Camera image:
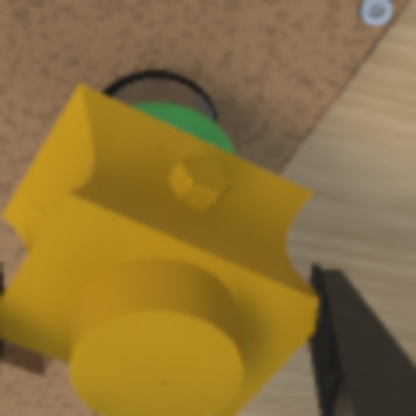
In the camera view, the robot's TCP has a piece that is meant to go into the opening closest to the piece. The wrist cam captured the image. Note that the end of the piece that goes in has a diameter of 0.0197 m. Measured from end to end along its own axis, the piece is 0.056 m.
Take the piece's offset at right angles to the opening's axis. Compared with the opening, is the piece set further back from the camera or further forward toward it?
Further forward
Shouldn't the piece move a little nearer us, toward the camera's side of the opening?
No
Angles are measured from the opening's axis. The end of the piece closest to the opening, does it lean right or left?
It leans right.
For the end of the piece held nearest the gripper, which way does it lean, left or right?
left
